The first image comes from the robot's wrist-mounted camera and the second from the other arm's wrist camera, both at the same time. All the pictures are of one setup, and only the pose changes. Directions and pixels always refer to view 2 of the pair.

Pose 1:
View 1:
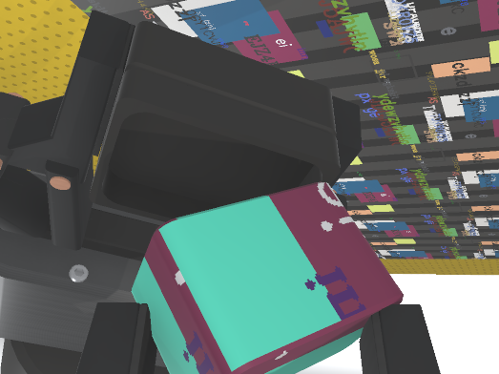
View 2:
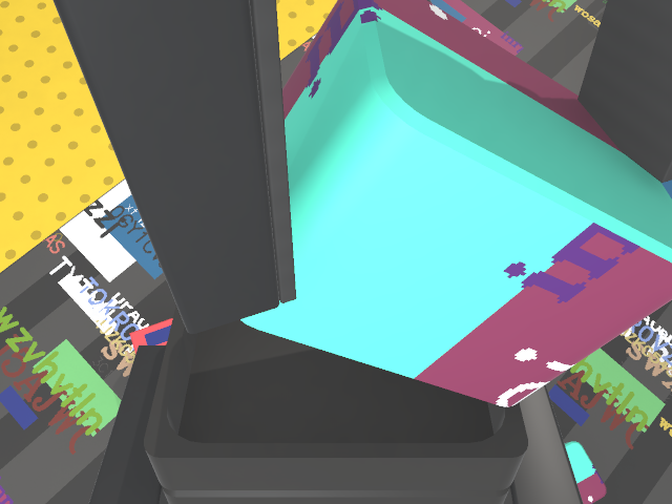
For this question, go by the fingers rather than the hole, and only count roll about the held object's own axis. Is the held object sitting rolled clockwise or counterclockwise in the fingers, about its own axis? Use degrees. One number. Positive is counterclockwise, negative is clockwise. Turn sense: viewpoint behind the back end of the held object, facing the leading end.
-24
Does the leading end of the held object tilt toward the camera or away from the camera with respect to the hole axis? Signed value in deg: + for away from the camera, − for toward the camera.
-2
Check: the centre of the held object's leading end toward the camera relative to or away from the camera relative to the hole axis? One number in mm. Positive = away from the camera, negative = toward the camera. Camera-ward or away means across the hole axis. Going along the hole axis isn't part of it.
0.6
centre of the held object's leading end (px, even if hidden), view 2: (375, 284)
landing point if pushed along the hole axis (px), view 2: (371, 343)

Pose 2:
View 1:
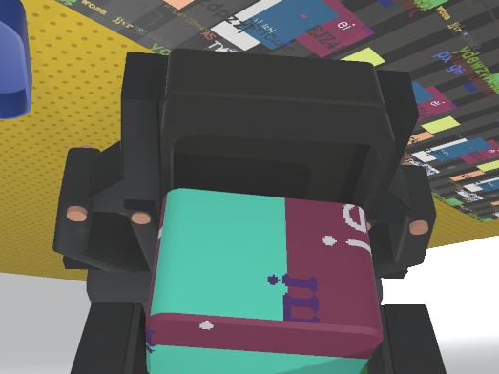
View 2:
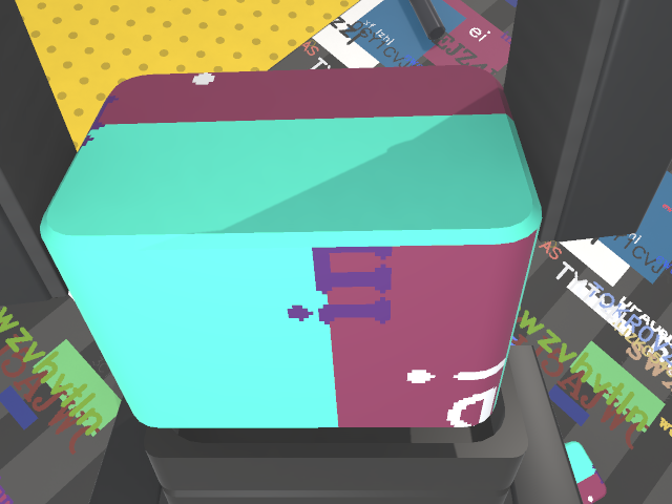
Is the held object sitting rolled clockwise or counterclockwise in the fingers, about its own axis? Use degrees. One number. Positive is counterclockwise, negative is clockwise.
-8
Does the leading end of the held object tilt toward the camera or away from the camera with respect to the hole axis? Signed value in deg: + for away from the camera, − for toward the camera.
0
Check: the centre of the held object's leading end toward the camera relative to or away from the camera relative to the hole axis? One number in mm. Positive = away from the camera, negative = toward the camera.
-4.2
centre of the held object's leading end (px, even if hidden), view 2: (315, 332)
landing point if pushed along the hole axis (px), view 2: (317, 375)

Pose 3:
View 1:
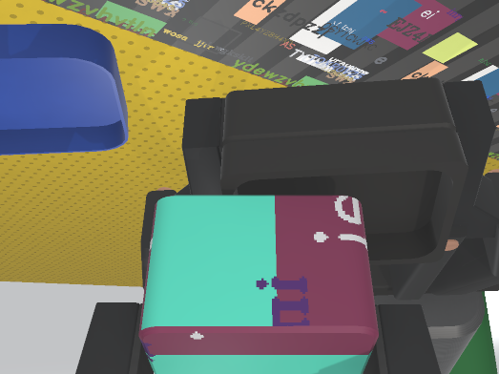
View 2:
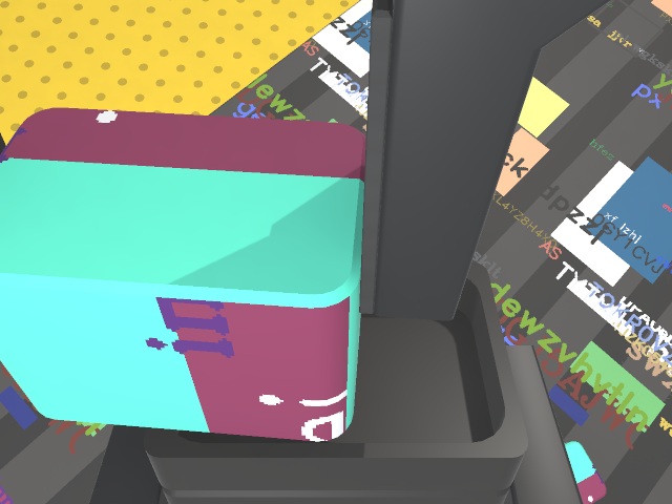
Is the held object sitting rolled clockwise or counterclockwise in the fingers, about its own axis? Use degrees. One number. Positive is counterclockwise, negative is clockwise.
0
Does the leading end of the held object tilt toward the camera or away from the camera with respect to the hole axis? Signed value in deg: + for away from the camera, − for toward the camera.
4
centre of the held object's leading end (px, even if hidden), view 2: (209, 342)
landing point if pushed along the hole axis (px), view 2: (210, 347)

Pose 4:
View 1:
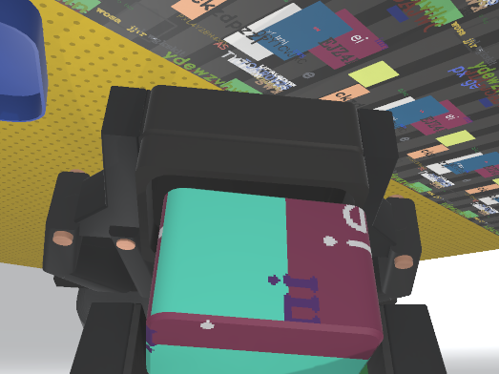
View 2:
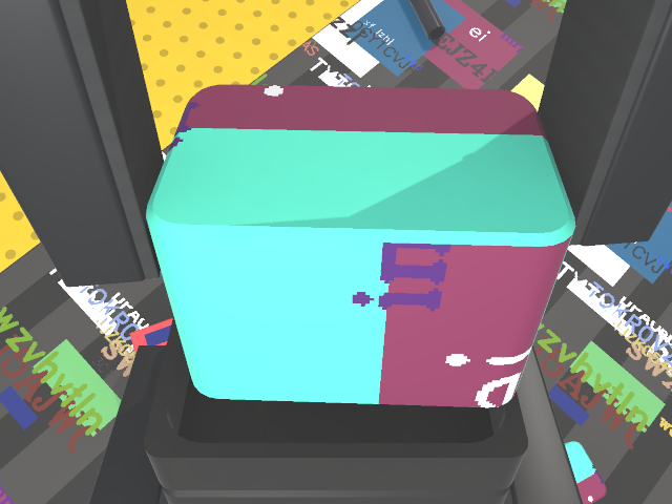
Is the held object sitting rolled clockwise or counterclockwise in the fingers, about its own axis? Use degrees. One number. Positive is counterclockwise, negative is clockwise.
-8
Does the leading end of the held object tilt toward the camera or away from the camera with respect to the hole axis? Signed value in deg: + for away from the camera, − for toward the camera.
0
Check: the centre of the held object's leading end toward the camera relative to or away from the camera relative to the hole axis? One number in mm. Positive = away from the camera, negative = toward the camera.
1.6
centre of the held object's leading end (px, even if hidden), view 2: (354, 321)
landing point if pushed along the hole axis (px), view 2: (353, 336)
